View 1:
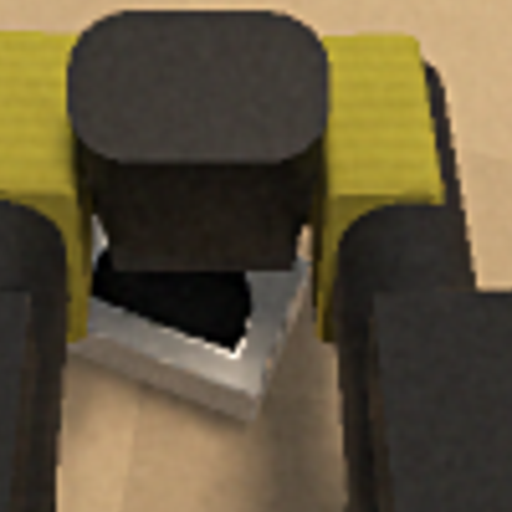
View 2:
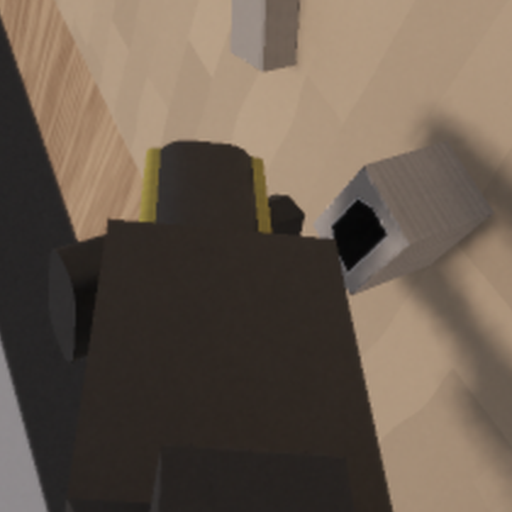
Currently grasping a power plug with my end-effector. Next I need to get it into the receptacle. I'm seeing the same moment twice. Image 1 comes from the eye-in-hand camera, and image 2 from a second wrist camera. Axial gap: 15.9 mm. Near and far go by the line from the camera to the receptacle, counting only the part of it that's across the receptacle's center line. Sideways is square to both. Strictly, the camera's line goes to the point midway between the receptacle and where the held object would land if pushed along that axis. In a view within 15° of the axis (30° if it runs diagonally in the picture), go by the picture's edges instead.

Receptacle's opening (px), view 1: (174, 285)
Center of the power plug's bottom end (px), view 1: (204, 228)
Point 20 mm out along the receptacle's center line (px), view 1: (166, 242)
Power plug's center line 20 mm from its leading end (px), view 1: (202, 172)
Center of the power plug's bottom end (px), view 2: (284, 233)
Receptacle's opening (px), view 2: (355, 233)
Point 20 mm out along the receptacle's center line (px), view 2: (270, 263)
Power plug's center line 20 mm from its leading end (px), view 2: (189, 264)
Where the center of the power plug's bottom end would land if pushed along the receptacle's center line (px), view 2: (351, 211)
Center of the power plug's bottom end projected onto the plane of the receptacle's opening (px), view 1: (207, 263)

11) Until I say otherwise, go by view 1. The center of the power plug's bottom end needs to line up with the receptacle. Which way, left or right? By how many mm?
3 mm left

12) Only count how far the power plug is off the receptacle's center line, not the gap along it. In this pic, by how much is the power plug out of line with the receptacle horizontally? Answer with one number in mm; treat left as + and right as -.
-3 mm

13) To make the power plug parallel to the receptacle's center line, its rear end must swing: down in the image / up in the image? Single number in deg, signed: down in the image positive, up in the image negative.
0

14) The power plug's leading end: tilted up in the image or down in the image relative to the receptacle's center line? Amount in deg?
0°

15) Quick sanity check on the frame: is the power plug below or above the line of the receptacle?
Above

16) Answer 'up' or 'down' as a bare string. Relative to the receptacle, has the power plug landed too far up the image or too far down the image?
up

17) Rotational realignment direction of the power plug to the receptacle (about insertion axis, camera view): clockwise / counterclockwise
clockwise

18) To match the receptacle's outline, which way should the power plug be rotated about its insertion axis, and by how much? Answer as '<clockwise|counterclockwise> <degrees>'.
clockwise 22
